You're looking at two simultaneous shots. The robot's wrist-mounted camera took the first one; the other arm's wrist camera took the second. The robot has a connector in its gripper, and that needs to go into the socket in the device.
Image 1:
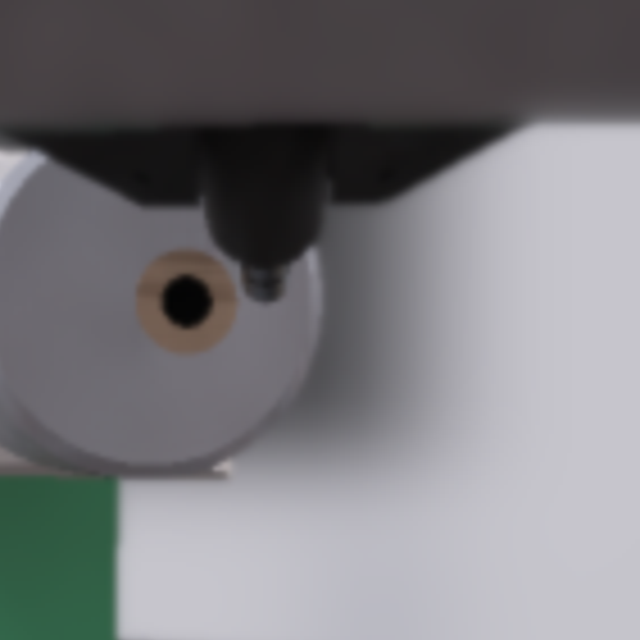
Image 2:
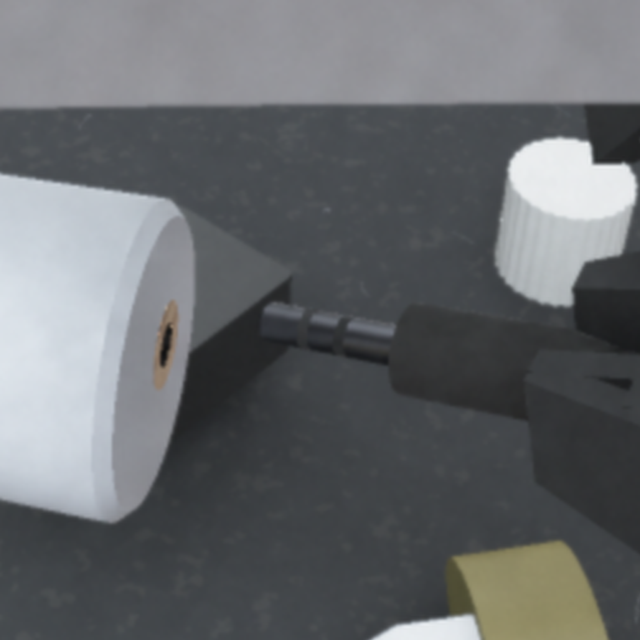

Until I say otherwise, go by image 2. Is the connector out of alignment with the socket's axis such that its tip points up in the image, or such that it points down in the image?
Up
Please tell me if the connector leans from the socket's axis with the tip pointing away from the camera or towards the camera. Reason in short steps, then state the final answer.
If it were straight, the connector would be seen about 82° from end-on
It's seen about 60° from end-on
Its back end leans 82 - 60 = 22° towards the camera, so its tip points away from the camera
So: Away
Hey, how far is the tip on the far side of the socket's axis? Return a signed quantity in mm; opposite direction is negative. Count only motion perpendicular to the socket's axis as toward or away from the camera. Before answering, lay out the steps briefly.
Image 2: tip at (265, 321), socket at (165, 345)
Image 1: tip at (265, 282), socket at (186, 301)
Let g be the gap along the axis, d the offset away from image 2's camera, and s the offset downward in image 2
s ≈ -3.5 mm
In image 2 it looks 8.2 mm out along the axis: 0.98 g + 0.21 d = 8.2
In image 1 it looks 0.2 mm across the axis (down is positive): 0.89 d + 0.45 s = 0.2
Solving: g = 7.9 mm, d = 2.0 mm
So: +2.0
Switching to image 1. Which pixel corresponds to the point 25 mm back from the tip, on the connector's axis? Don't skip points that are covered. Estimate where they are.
(264, 144)
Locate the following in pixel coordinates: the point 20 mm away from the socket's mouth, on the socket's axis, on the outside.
(260, 280)
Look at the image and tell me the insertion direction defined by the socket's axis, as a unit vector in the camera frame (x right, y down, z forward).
[-0.28, 0.11, 0.95]
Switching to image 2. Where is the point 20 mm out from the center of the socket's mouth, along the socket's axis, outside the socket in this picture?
(393, 382)
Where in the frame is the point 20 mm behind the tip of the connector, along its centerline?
(476, 361)
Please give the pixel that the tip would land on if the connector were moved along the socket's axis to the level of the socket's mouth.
(177, 306)
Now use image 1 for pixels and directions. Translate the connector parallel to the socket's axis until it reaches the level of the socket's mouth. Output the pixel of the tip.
(236, 290)
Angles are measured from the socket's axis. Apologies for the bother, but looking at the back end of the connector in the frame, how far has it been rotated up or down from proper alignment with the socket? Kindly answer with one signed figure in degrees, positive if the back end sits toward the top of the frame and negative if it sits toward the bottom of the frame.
+18°
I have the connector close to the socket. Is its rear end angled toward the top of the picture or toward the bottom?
Top
